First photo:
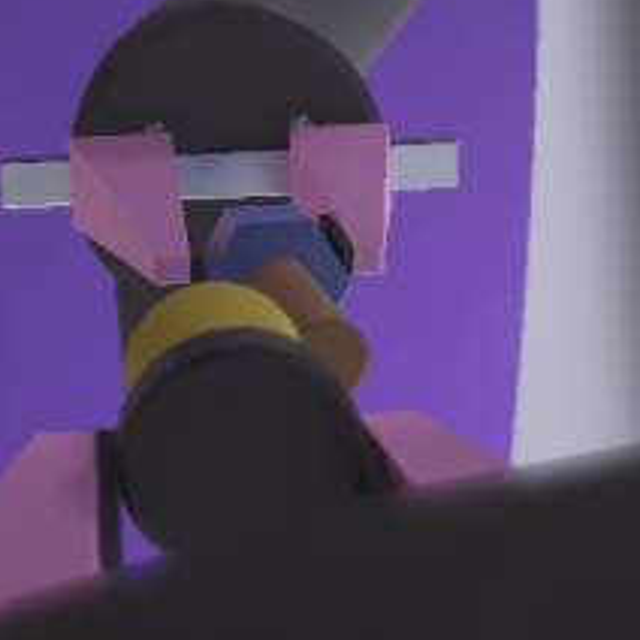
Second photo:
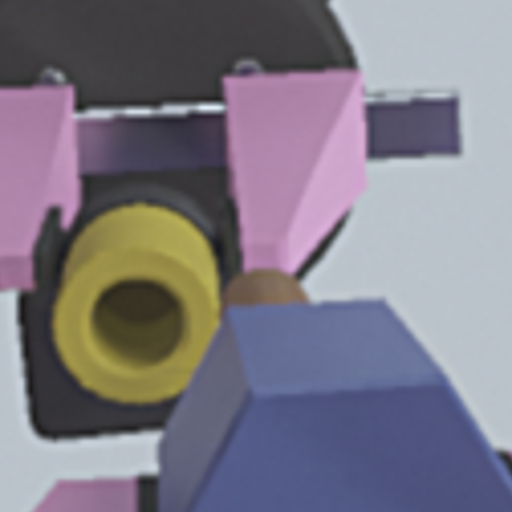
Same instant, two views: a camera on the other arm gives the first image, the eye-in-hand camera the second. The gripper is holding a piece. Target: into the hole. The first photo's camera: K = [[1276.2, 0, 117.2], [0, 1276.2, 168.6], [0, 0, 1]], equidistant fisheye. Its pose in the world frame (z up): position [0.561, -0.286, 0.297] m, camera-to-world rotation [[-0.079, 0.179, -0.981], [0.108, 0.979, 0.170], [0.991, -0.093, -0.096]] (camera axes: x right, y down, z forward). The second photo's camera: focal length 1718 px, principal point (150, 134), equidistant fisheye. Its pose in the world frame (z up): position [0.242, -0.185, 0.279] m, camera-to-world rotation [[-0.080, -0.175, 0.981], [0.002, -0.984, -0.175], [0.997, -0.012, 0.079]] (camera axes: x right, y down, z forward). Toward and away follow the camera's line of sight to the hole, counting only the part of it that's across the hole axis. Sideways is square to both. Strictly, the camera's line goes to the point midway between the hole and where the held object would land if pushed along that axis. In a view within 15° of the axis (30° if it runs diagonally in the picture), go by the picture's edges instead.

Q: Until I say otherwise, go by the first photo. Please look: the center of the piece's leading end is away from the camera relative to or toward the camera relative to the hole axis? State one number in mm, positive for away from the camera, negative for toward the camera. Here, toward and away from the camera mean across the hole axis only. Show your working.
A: Tip at (328, 361), hole at (214, 366)
Gap along the axis ≈ 10.5 mm
Pushed straight in, it lands at (345, 391)
Its miss has a component of 76.1 px away from the camera
Scale that way ≈ 8.57 px/mm
Offset = 76.1 / 8.57 = 8.9 mm
So: 8.9

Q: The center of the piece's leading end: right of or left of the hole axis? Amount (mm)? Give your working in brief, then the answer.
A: Tip at (328, 361), hole at (214, 366)
Gap along the axis ≈ 10.5 mm
Pushed straight in, it lands at (345, 391)
Its miss has a component of 110.7 px right
Scale that way ≈ 9.23 px/mm
Offset = 110.7 / 9.23 = 12.0 mm
So: right, 12.0 mm

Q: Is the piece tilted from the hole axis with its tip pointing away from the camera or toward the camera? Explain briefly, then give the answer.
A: Tip at (328, 361)
50 mm back along its center line: (281, 291)
If it were straight, that would be at (270, 260)
The difference has a component of 32.5 px away from the camera
At about 6.16 px/mm, that's 32.5 / 6.16 = 5.3 mm
Its tail end leans asin(5.3 / 50) = 6° that way, so its tip points toward the camera
So: toward

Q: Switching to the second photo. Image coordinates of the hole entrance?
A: (136, 325)

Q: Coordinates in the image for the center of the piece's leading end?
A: (263, 312)

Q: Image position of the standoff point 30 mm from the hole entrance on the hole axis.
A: (127, 412)

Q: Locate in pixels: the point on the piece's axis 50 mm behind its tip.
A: (306, 421)

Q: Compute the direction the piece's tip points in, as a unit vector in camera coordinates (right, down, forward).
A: [0.00, -0.07, 1.00]

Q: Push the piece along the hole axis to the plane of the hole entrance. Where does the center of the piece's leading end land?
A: (259, 286)
